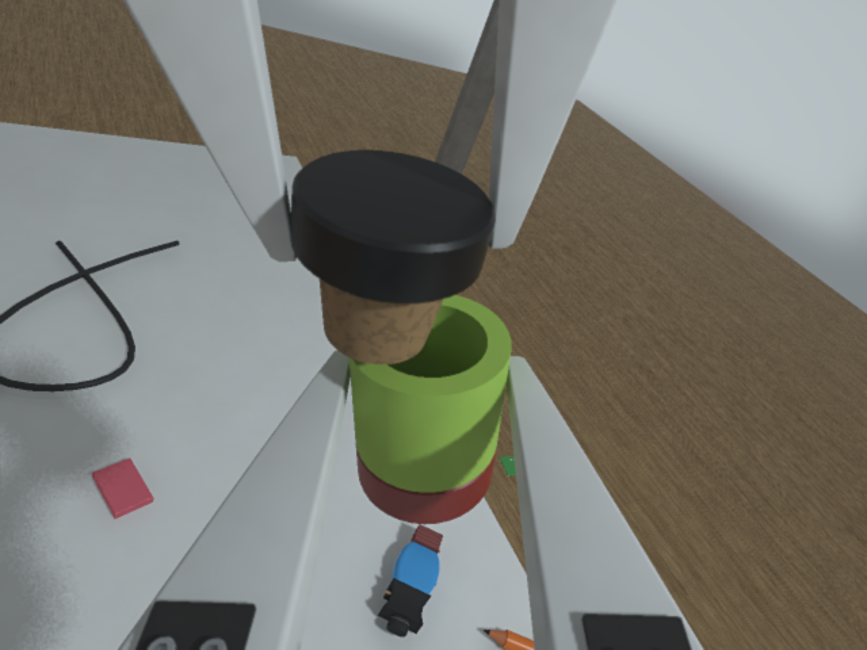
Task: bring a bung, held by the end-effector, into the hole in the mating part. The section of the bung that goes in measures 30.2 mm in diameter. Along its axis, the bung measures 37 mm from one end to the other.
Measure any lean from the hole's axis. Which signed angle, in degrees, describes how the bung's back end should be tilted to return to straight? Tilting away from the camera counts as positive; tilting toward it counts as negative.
+2°
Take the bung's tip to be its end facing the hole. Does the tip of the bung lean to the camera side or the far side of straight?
It leans to the far side, by 2°.
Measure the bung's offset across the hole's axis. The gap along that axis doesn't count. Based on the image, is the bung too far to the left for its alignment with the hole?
Yes
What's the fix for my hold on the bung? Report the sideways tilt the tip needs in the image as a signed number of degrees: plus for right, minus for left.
9°
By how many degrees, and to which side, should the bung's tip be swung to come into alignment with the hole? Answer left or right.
9 degrees, right
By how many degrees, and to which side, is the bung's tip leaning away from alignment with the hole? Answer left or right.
9 degrees, left
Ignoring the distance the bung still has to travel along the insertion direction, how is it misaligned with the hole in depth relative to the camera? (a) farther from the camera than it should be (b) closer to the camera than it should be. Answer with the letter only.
b
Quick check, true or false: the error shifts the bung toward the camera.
True
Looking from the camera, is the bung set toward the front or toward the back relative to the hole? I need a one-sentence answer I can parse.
It is set toward the front.
